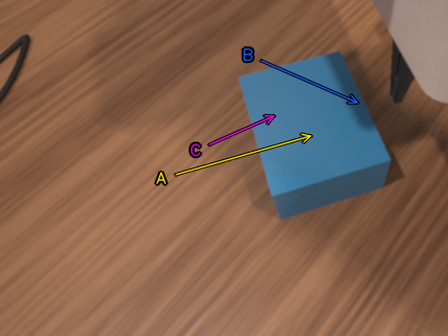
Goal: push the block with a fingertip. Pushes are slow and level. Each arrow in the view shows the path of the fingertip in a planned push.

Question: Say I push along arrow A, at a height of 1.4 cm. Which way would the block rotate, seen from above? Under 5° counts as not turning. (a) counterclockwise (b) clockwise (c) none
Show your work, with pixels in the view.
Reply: The push goes from (175, 174) to (310, 136).
In the view, it goes mostly right.
The center of mass is at (311, 133).
The push's line passes through the center of mass.
Pushing right, through the center of mass, slides it with almost no turn.
Answer: c
